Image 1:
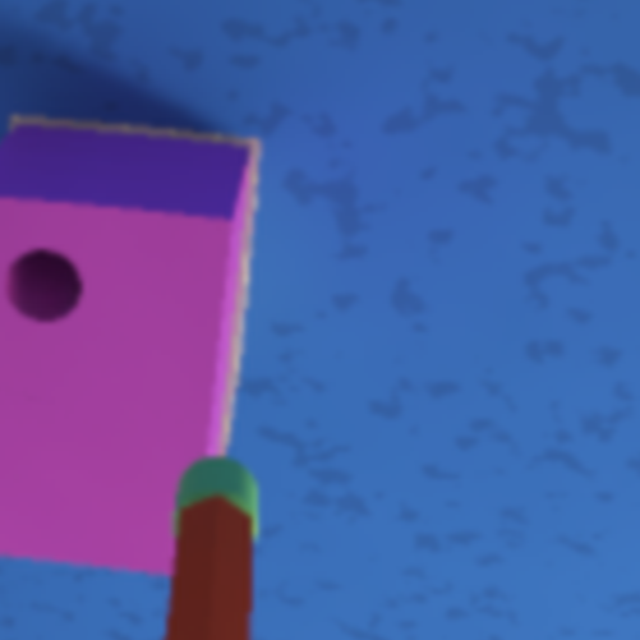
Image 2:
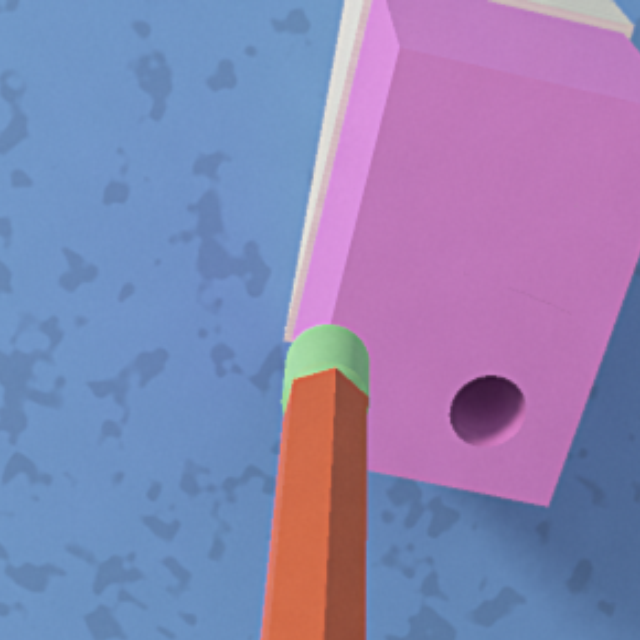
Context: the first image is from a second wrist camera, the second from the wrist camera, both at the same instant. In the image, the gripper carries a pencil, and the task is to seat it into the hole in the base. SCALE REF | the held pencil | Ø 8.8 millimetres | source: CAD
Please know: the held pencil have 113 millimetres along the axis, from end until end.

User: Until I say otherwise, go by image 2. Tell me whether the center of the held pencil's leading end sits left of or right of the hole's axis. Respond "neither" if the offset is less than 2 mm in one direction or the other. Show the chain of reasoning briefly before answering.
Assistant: Leading end at x=328, y=360, hole at x=487, y=411
Gap along the axis ≈ 26.3 mm
Pushed straight in, it lands at x=321, y=275
Its miss has a component of 138.7 px left
Scale that way ≈ 8.32 px/mm
Offset = 138.7 / 8.32 = 16.7 mm
=> Left
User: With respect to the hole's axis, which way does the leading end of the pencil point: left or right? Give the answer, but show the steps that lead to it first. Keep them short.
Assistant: Leading end at x=328, y=360
50 mm back along its center line: x=313, y=618
If it were straight, that would be at x=347, y=602
The difference has a component of 36.9 px left
At about 12.44 px/mm, that's 36.9 / 12.44 = 3.0 mm
Its tail end leans asin(3.0 / 50) = 3° that way, so its leading end points right
=> Right
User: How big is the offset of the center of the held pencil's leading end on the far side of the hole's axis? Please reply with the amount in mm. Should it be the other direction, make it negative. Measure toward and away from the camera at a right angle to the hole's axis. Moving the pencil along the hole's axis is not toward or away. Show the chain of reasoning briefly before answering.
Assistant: Image 2: leading end at x=328, y=360, hole at x=487, y=411
Image 1: leading end at x=217, y=489, hole at x=43, y=285
Let g be the gap along the axis, d the offset away from image 2's camera, and s the offset to the right in image 2
s ≈ -16.7 mm
In image 2 it looks -10.0 mm out along the axis: 0.42 g + 0.9 d + 0.09 s = -10.0
In image 1 it looks 10.1 mm out along the axis: 0.35 g - 0.59 d + 0.72 s = 10.1
Solving: g = 26.5 mm, d = -21.8 mm
=> -21.8
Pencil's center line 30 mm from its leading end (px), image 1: x=208, y=616
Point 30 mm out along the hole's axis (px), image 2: x=518, y=524
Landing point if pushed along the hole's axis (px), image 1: x=233, y=399
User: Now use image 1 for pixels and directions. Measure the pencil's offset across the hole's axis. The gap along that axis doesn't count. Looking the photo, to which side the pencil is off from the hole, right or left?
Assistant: Right
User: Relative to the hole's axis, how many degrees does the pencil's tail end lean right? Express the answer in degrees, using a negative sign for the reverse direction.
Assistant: 2
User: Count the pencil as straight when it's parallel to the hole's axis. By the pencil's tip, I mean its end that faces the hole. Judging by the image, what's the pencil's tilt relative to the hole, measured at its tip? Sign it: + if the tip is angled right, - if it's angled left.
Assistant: -2°
